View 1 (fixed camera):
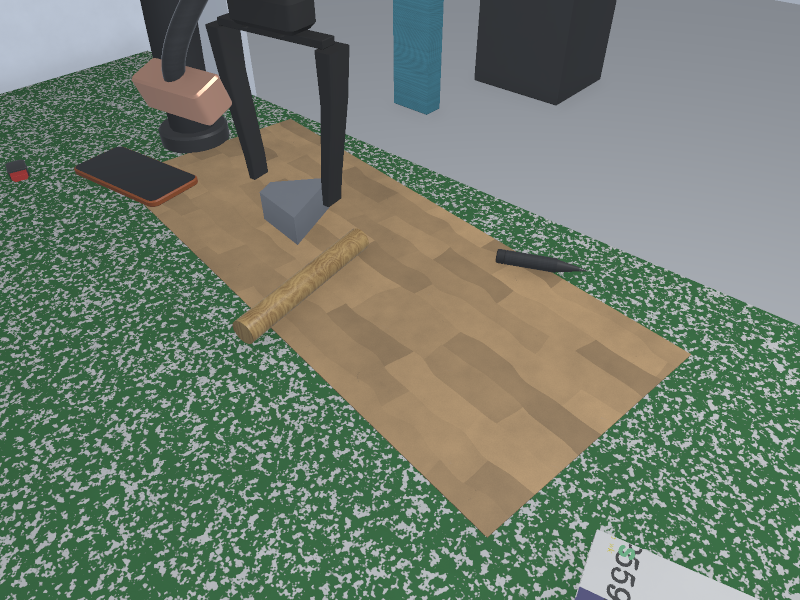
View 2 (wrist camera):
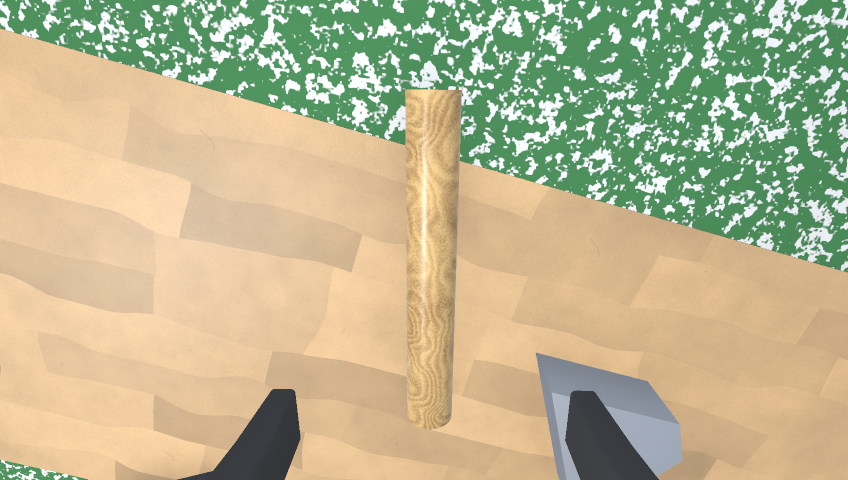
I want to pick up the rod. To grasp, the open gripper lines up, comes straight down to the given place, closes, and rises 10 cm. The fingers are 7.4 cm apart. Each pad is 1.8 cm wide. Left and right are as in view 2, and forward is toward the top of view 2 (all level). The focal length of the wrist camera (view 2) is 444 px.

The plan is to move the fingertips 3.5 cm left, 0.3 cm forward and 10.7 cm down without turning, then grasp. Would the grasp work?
No

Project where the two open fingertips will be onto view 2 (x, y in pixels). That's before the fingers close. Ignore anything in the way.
(289, 263) and (437, 263)
